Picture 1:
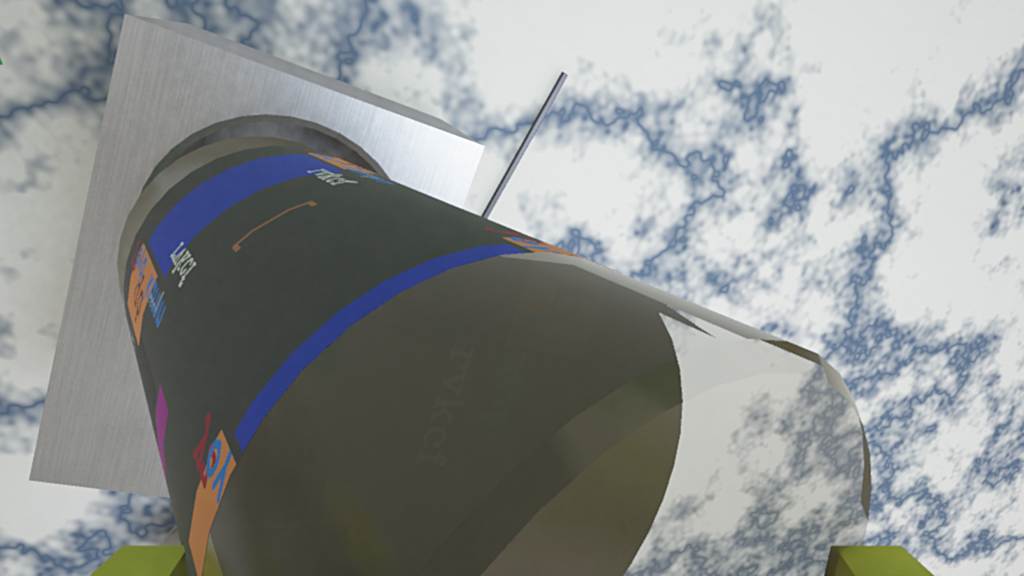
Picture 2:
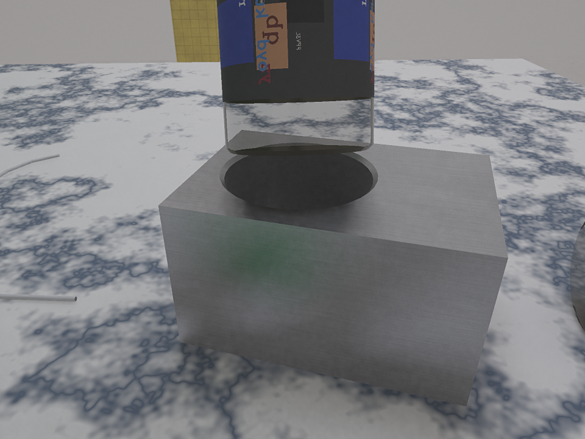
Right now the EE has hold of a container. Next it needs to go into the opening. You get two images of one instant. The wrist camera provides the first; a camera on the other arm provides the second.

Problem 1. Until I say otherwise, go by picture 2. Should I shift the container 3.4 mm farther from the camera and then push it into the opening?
No. Tilt the container's rear end 2.1° right and 18.1° closer to the camera, pivoting on its leading end. Then make that move, and push it straight in.
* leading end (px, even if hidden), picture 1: (263, 262)
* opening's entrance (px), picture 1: (280, 248)
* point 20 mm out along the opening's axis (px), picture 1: (275, 272)
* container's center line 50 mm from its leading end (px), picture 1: (326, 330)
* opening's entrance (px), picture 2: (298, 171)
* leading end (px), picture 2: (299, 149)
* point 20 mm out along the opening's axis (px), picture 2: (299, 129)
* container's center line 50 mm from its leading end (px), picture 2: (296, 29)
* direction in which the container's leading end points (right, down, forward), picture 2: [0.03, 0.98, 0.21]
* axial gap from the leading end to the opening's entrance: 12.1 mm
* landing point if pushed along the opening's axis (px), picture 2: (299, 174)
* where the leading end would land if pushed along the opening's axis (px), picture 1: (267, 249)
